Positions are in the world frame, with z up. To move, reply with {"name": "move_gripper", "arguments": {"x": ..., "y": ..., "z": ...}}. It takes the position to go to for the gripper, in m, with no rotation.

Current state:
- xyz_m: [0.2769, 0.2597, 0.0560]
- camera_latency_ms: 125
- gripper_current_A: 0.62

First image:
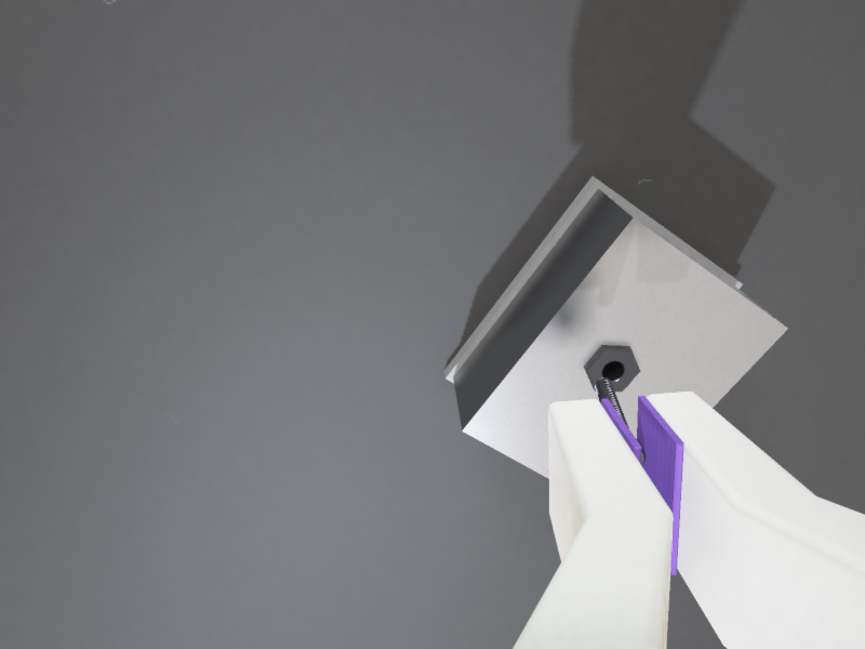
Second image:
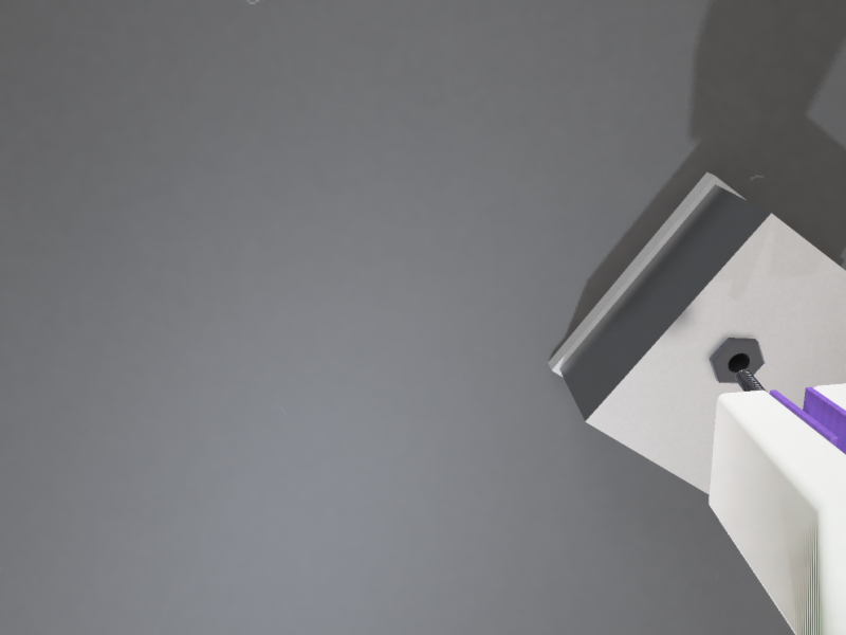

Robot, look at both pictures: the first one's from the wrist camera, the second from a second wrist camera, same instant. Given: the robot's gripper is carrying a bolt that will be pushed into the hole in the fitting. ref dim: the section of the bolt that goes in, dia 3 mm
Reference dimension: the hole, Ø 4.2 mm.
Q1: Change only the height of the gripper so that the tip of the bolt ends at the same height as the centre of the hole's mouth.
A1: {"name": "move_gripper", "arguments": {"x": 0.2769, "y": 0.2597, "z": 0.0448}}
